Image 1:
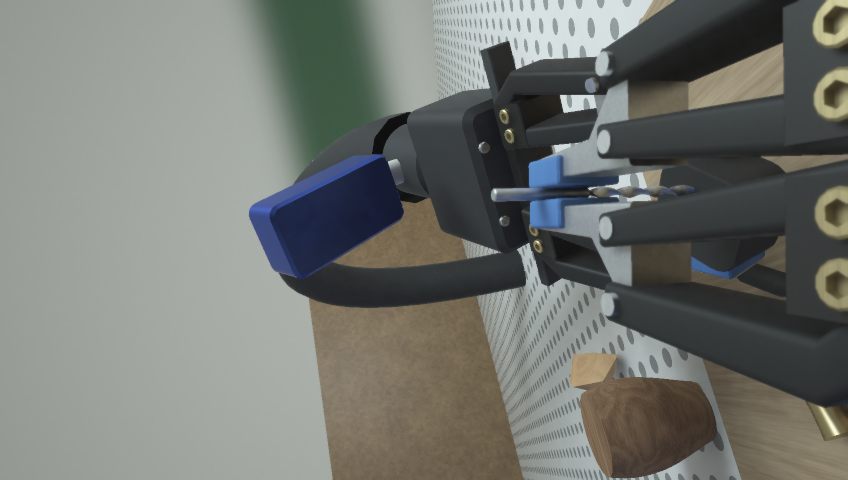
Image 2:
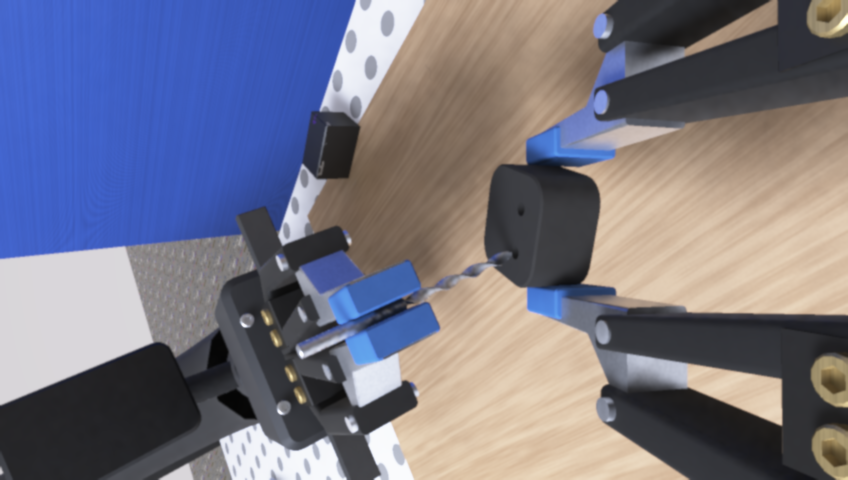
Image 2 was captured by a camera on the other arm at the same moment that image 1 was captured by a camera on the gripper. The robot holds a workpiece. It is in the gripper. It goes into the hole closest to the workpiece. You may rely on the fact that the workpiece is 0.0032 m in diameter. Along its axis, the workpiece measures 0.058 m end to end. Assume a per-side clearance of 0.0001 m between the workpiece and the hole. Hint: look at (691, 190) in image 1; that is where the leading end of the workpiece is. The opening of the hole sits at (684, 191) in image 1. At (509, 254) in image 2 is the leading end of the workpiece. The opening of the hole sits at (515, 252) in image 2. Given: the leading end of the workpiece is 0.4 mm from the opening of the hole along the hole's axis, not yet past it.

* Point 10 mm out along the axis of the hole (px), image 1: (657, 204)
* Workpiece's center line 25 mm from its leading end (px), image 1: (609, 192)
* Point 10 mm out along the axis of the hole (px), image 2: (478, 253)
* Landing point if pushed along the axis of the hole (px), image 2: (510, 254)
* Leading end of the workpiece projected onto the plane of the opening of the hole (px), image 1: (692, 190)

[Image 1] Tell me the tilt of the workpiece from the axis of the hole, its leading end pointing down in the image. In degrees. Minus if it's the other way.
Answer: 21

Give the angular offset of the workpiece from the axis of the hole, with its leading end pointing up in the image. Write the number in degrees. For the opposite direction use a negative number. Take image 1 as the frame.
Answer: -21

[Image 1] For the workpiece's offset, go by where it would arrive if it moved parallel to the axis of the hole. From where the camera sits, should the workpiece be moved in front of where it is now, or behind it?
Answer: behind

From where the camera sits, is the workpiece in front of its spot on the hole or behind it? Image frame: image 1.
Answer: in front

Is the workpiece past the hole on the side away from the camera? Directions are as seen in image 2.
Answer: Yes

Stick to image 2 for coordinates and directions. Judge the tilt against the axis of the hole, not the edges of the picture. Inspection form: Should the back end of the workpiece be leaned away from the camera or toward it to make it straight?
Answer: The back end should be leaned 9° away from the camera.
